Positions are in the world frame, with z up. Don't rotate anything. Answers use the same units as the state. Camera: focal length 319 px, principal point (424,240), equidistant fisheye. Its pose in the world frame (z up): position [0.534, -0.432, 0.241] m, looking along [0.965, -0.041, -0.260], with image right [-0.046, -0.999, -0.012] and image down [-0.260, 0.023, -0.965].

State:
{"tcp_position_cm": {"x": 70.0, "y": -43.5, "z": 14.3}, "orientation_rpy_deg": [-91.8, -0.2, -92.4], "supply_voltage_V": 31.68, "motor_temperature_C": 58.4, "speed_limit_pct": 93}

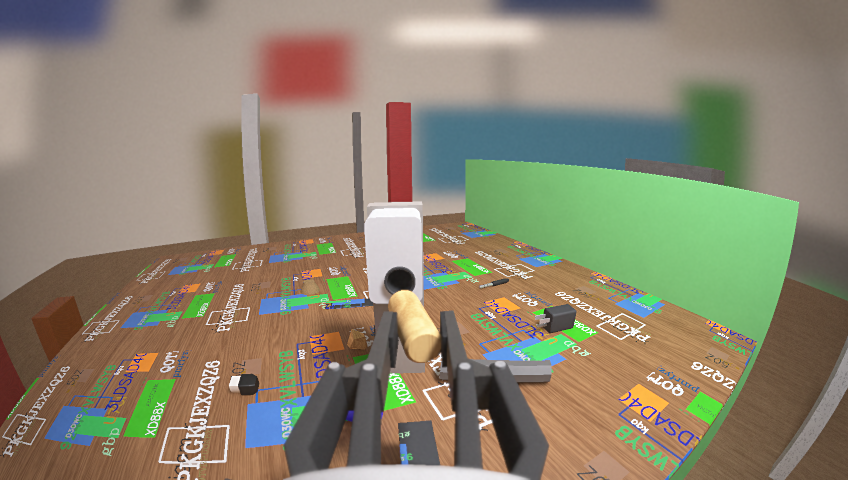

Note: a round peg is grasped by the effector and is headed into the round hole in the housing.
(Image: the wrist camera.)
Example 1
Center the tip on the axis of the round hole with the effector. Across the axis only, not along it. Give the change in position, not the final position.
{"x": 0.0, "y": 0.4, "z": -0.6}
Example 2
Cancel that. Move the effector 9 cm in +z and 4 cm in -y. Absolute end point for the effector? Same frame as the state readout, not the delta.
{"x": 70.0, "y": -47.5, "z": 23.3}
